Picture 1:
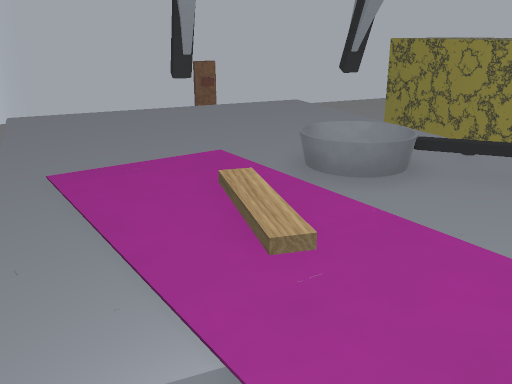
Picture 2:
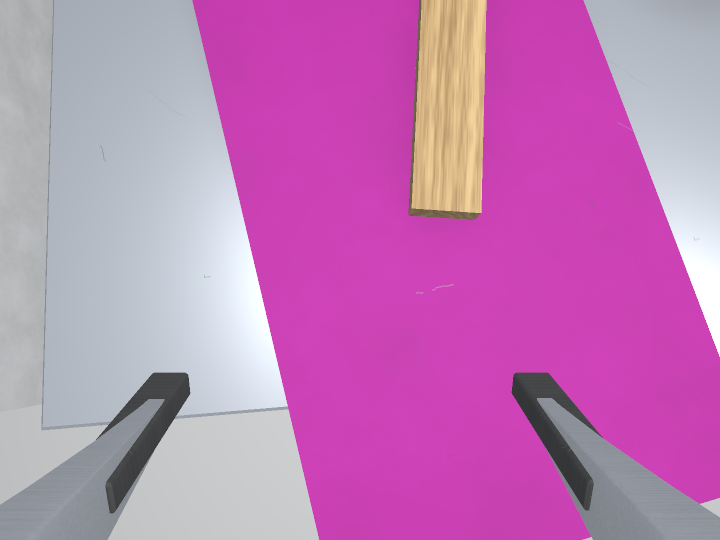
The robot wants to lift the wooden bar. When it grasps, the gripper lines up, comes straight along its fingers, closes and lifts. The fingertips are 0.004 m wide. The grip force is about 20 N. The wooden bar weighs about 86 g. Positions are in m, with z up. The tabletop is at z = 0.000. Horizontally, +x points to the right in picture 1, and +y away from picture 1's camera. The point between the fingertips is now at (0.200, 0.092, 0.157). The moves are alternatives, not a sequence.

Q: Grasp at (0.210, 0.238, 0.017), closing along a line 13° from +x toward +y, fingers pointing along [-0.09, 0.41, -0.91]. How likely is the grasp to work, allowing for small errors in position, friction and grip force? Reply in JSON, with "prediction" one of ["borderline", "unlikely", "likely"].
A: {"prediction": "unlikely"}

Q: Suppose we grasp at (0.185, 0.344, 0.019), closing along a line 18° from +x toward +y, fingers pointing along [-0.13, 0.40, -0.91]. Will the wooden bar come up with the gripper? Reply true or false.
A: false

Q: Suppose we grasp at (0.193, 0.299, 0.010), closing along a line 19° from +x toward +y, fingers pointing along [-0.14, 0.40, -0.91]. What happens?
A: It's held firmly, and lifts cleanly.

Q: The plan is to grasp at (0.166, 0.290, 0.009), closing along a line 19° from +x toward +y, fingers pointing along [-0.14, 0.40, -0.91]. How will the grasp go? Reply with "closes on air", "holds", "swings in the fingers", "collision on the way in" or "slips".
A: collision on the way in

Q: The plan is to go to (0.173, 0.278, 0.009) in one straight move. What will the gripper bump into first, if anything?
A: The wooden bar

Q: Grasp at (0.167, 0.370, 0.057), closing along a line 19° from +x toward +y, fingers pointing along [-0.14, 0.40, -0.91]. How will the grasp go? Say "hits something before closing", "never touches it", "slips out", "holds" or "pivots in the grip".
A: never touches it

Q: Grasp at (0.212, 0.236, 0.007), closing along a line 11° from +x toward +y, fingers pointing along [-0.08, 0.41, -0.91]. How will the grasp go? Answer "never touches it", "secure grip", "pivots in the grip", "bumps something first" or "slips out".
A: secure grip

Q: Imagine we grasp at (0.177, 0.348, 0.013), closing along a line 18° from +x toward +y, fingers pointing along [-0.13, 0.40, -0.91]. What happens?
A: It's held firmly, and lifts cleanly.

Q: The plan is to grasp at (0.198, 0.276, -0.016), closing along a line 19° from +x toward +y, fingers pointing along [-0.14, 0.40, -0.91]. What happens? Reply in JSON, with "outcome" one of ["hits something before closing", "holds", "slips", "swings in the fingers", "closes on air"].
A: {"outcome": "hits something before closing"}
